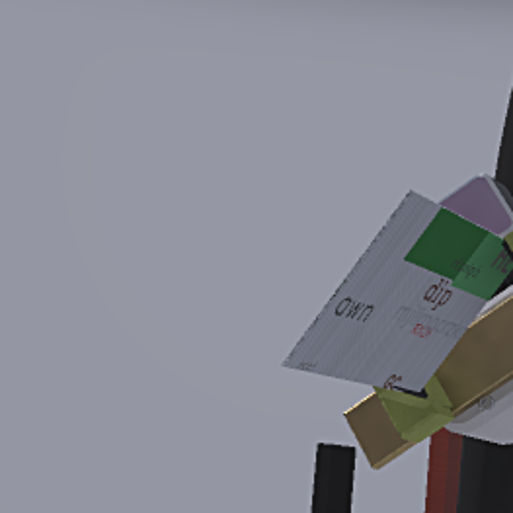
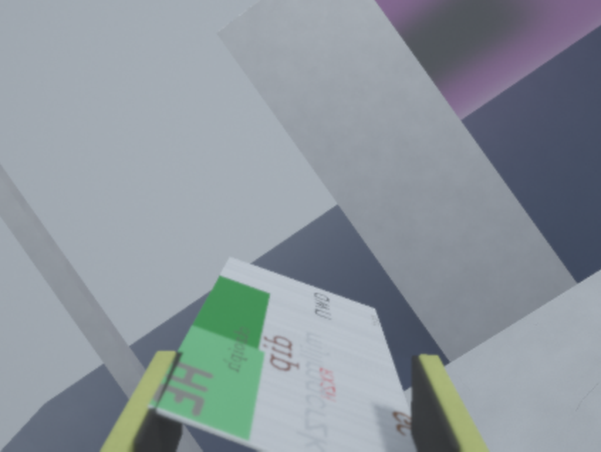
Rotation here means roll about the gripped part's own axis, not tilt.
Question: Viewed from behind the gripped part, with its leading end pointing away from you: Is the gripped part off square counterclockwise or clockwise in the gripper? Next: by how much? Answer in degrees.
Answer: clockwise, 19 degrees
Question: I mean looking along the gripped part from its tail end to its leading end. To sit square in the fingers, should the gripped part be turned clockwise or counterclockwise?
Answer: counterclockwise
